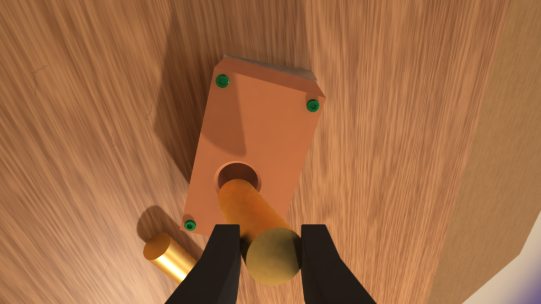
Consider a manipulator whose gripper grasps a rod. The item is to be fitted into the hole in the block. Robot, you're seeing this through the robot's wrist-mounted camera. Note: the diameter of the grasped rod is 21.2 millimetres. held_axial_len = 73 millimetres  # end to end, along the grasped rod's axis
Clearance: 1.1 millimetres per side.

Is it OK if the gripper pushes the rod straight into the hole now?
No. Tilt the rod's rear end 13° left and 16° away from the camera, pivoting on its tip. Move the rod 0.001 m left and 0.003 m toward the camera. Then push it straight in.
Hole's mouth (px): (237, 182)
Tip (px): (236, 198)
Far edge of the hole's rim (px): (234, 200)
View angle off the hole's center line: 28°
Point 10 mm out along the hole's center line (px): (235, 191)
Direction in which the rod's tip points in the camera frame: [-0.28, -0.15, 0.95]
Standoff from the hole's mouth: 0.012 m
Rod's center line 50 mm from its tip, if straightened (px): (226, 258)
